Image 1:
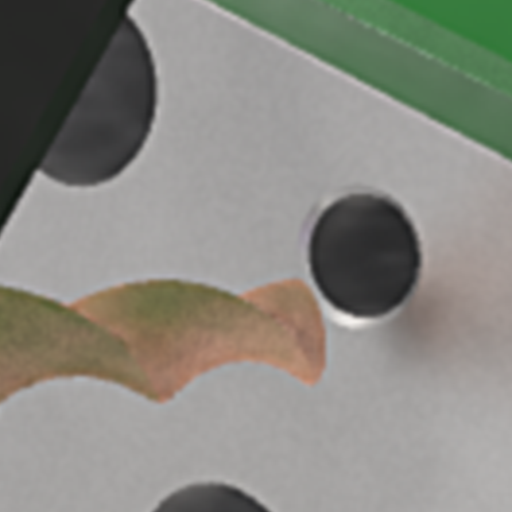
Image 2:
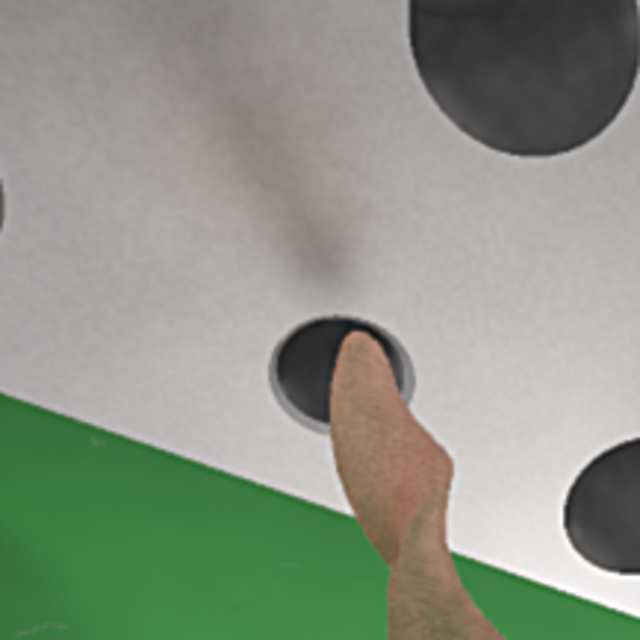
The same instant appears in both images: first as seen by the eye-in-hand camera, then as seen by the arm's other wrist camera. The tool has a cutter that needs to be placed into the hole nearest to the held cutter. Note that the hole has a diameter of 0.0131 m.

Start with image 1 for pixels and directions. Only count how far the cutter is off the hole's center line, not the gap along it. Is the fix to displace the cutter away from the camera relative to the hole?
No

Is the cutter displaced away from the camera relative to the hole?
Yes

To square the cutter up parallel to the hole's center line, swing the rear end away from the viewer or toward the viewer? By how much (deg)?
away, 3°

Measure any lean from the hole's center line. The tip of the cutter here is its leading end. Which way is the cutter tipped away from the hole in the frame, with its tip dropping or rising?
dropping

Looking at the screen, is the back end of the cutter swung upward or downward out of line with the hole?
upward
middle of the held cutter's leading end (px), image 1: (303, 331)
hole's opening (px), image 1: (357, 256)
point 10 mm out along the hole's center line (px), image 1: (307, 262)
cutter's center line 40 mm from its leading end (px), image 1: (65, 347)
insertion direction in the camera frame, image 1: [0.60, -0.03, 0.80]
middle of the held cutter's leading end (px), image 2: (368, 378)
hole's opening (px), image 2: (343, 379)
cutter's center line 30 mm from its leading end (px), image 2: (432, 585)
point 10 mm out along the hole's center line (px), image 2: (366, 434)
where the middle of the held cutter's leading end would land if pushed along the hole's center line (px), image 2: (344, 320)
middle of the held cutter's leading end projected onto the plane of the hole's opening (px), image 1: (355, 322)

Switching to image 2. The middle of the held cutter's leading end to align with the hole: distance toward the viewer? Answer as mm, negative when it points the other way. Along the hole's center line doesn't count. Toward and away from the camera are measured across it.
-6.5

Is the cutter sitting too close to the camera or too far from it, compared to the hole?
Too close
